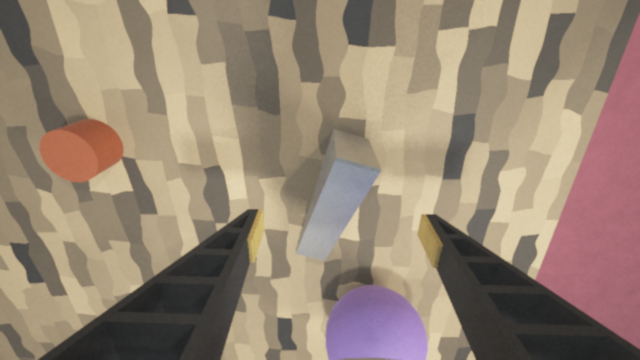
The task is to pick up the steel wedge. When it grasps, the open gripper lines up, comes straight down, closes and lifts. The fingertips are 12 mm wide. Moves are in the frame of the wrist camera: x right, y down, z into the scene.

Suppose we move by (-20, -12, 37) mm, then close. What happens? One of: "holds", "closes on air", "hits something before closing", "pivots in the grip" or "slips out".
holds
